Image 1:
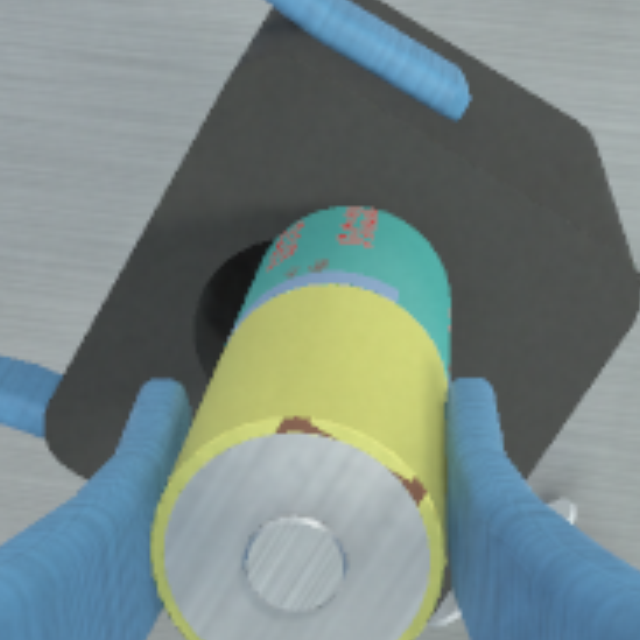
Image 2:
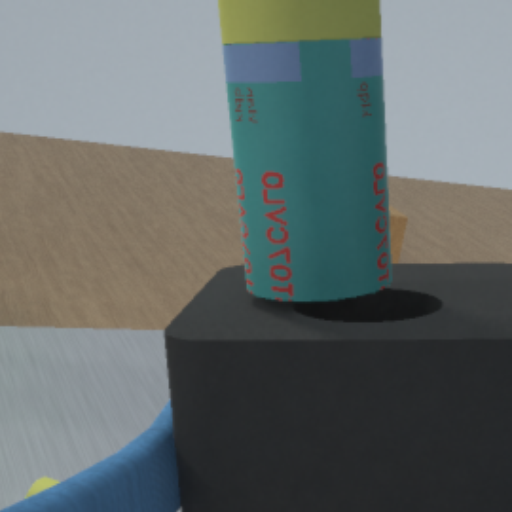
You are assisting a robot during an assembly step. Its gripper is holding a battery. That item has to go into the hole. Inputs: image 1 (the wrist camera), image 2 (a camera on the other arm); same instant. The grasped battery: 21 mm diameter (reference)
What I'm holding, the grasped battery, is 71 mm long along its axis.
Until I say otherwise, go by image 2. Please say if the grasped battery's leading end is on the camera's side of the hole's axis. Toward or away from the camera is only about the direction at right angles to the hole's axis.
no
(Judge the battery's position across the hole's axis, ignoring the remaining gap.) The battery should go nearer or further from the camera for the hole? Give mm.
Nearer, 4.0 mm.
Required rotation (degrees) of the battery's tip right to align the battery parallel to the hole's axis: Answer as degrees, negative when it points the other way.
-2
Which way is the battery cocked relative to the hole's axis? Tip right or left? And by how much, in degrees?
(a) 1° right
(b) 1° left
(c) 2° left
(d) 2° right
d
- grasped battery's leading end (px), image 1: (351, 303)
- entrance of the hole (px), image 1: (292, 334)
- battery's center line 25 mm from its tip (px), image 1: (336, 372)
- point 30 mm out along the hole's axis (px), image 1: (265, 435)
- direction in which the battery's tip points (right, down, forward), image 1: [0.06, -0.36, 0.93]
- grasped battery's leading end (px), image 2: (320, 285)
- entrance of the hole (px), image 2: (367, 304)
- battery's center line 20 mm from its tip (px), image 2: (309, 142)
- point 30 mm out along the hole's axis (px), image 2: (363, 78)
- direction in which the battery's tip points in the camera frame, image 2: [0.04, 0.92, 0.39]
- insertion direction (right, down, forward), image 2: [0.01, 0.93, 0.37]
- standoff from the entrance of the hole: 1.9 mm
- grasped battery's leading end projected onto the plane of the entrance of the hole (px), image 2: (320, 298)
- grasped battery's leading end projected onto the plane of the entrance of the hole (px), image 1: (352, 297)
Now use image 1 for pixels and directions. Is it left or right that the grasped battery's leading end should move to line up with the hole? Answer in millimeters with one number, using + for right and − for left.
-5.5
